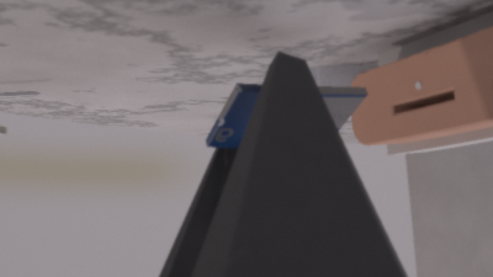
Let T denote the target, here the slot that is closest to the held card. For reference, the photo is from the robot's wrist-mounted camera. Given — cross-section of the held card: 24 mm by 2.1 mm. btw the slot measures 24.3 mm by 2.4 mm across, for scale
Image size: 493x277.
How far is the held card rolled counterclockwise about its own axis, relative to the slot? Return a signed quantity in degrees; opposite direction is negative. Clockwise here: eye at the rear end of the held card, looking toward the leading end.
25
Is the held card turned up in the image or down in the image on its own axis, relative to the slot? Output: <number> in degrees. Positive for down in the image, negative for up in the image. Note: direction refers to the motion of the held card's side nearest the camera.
-25
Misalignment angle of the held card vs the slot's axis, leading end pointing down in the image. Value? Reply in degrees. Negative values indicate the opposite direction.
1
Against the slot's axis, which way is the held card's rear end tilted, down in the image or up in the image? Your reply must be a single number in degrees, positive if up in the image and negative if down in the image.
1
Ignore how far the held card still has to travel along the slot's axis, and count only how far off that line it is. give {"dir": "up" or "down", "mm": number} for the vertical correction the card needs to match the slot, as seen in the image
{"dir": "up", "mm": 3.5}
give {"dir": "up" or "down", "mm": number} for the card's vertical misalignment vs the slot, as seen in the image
{"dir": "down", "mm": 3.5}
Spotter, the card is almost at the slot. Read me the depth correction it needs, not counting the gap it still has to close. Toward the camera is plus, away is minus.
+2.8 mm
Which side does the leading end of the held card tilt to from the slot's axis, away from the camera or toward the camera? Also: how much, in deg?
Toward, 4°
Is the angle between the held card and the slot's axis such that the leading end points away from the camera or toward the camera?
Toward
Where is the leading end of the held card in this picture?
[345, 118]
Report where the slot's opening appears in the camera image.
[421, 102]
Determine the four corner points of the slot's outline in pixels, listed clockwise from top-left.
[391, 105], [452, 89], [453, 99], [392, 114]
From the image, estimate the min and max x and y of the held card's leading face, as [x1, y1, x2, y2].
[324, 87, 368, 146]
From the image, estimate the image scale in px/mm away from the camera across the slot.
2.5
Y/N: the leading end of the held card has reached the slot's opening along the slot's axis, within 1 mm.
No
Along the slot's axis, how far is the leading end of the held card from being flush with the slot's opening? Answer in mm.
22.1 mm
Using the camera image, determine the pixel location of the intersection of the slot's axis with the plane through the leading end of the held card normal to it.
[351, 104]
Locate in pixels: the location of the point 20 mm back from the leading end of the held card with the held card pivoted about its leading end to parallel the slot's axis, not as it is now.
[272, 119]
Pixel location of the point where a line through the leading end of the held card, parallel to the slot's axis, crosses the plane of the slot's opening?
[414, 116]
